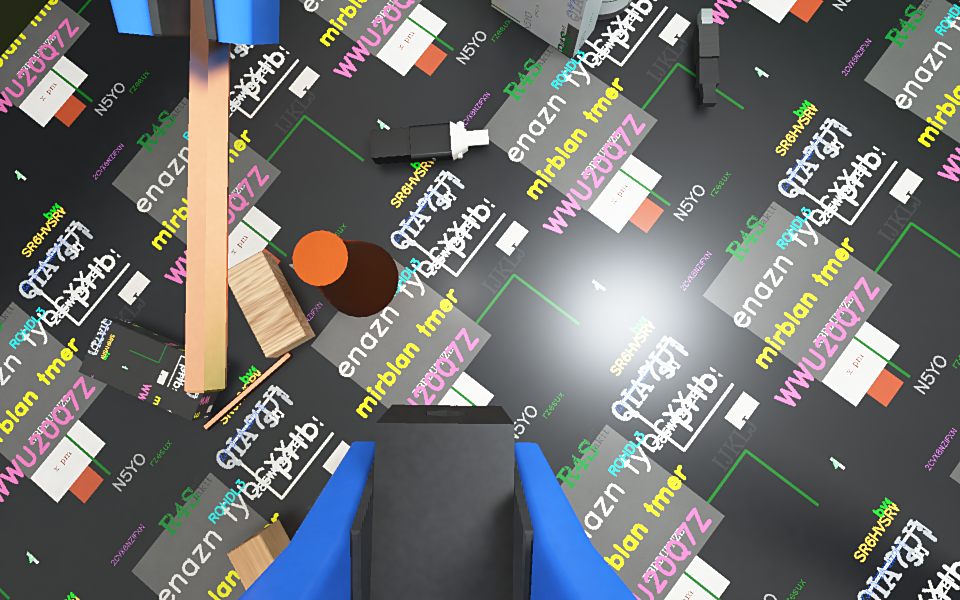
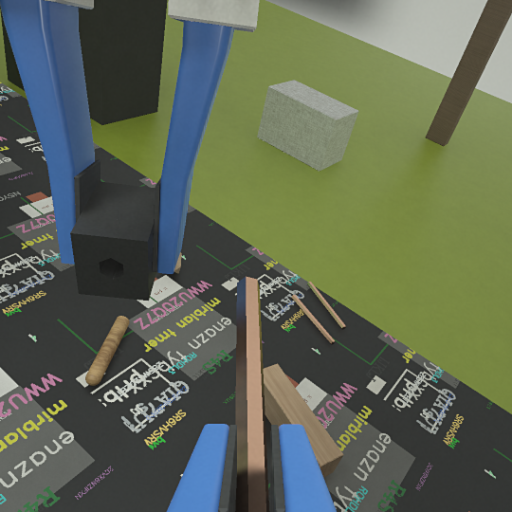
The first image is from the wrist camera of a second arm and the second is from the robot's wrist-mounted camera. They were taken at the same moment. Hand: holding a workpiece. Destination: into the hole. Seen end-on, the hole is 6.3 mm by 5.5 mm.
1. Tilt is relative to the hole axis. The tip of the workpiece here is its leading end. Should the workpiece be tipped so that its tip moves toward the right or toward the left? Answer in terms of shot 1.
Its tip should move toward the left.
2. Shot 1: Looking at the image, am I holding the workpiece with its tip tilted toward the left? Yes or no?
No
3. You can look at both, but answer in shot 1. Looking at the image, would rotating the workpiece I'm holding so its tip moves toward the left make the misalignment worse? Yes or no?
No
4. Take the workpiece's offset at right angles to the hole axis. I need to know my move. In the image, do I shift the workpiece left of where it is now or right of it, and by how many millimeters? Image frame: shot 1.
Right of it, 31 mm
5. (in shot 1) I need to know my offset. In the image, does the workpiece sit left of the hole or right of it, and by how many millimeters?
Left of it, 31 mm
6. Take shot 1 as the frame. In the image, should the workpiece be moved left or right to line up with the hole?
Right
